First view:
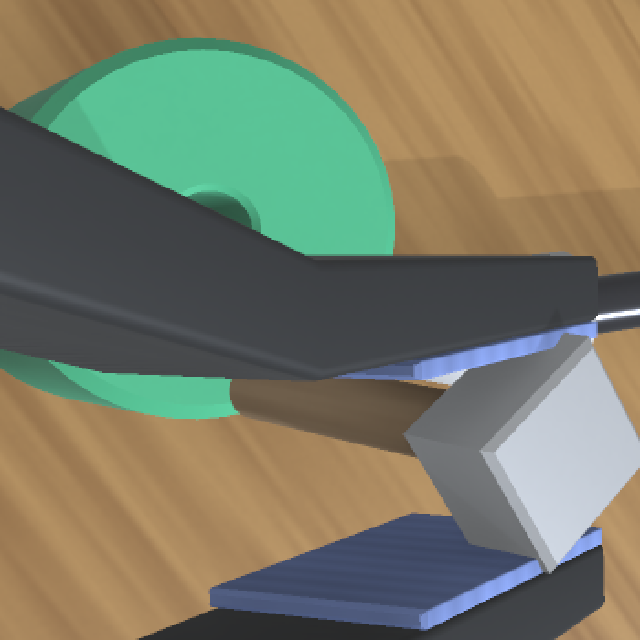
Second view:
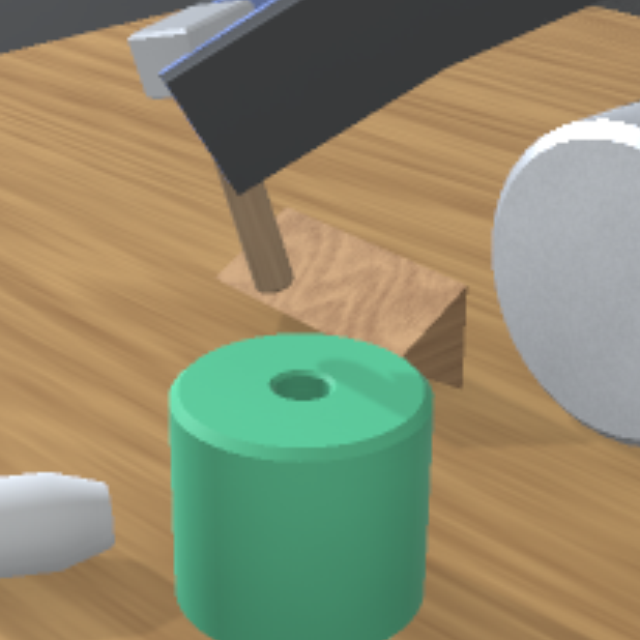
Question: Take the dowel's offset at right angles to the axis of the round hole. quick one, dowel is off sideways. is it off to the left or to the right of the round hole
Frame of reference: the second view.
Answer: to the left

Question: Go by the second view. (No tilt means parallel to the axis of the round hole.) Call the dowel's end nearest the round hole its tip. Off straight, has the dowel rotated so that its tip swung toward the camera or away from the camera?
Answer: Toward the camera

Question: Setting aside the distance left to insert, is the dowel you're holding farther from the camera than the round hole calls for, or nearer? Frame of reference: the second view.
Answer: Farther

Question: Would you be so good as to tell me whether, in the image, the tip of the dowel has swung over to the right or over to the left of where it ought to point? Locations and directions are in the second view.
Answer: It has swung 17° over to the right.

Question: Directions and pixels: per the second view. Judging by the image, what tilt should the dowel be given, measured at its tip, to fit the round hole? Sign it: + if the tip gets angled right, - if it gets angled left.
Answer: -17°
